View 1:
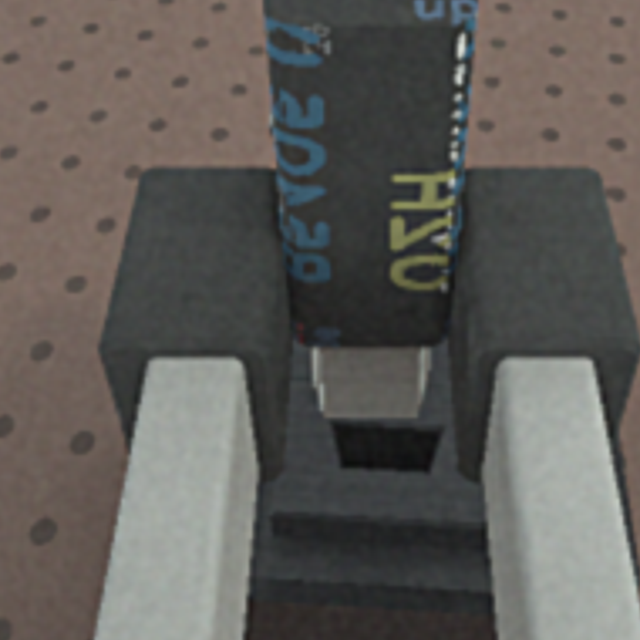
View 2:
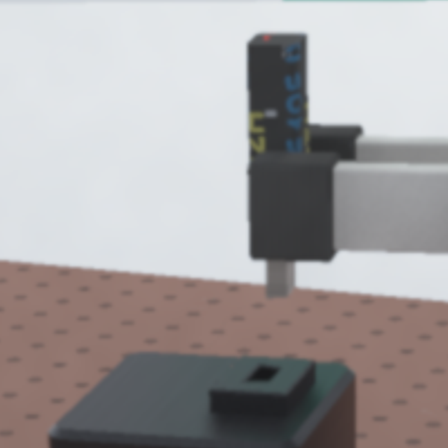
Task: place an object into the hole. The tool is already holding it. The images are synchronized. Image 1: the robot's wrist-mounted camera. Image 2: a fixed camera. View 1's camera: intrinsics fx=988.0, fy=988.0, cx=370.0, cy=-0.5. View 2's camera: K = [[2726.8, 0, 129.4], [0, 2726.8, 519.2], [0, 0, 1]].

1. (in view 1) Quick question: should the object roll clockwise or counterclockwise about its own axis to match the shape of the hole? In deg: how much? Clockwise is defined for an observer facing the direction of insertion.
clockwise, 3°

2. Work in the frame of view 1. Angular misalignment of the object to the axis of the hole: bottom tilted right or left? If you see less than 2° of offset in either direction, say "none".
none

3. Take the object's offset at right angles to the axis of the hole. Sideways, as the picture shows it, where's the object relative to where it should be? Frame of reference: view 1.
Too far left

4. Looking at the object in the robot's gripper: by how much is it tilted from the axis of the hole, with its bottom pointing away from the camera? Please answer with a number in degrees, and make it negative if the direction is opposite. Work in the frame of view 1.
0

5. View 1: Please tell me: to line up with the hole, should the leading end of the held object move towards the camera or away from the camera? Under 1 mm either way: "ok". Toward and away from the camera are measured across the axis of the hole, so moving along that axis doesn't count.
away

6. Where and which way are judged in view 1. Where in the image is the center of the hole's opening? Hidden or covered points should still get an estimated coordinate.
[386, 446]

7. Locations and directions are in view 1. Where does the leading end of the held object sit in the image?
[370, 398]

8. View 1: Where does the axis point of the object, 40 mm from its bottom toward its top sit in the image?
[370, 54]

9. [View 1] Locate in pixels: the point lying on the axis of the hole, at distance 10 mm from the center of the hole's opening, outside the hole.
[387, 393]

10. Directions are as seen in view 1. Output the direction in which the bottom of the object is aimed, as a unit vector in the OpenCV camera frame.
[0.00, 0.79, 0.62]

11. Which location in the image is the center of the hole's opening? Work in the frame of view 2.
[263, 373]

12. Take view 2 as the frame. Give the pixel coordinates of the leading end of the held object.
[281, 291]

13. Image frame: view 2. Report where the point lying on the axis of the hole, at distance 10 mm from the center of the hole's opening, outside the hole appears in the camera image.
[261, 321]

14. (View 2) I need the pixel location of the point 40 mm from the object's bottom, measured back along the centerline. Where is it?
[277, 73]

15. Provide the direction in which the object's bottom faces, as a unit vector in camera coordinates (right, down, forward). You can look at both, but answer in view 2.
[0.04, 0.94, 0.35]

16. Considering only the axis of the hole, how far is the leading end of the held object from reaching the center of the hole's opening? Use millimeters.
16 mm

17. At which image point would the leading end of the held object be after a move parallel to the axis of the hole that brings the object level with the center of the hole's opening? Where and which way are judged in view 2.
[283, 377]

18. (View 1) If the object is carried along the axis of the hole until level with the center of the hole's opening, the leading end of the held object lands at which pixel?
[370, 488]
